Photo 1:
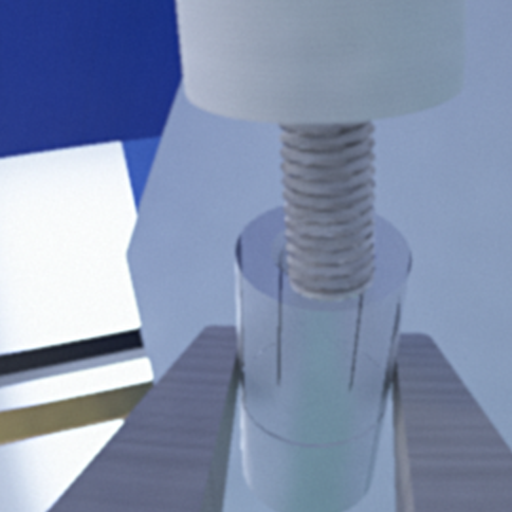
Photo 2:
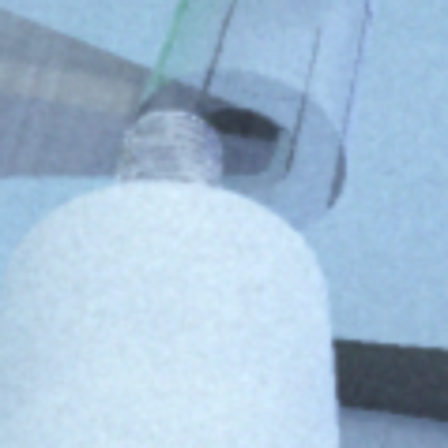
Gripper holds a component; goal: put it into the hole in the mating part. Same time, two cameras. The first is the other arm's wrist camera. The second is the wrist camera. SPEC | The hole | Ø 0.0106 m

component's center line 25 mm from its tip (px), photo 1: [324, 61]
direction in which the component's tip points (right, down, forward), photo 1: [0.04, 0.89, 0.46]
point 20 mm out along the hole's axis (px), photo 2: [198, 298]
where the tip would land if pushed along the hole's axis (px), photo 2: [172, 143]
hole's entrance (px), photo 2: [237, 158]
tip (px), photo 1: [331, 279]
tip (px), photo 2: [170, 149]
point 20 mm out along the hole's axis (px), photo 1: [334, 101]
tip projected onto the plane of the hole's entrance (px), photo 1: [331, 285]
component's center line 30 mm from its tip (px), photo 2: [161, 366]

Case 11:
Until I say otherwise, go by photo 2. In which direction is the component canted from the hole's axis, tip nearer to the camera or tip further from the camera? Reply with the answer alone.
further

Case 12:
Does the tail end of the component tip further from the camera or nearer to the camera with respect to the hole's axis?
nearer

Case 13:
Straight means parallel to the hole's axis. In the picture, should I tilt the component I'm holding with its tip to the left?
No

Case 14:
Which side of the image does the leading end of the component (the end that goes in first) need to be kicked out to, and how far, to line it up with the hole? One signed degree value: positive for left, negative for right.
-9.5°
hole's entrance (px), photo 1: [323, 250]
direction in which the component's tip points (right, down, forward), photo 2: [0.03, -0.70, 0.71]

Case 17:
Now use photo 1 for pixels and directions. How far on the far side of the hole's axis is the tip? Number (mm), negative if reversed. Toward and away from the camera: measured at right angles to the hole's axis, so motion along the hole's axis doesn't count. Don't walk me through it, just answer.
-6.3

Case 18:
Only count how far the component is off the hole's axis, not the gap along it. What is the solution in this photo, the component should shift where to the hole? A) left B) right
A

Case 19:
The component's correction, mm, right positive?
-1.2 mm

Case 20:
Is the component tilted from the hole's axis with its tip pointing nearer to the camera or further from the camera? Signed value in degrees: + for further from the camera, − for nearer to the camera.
-9.0
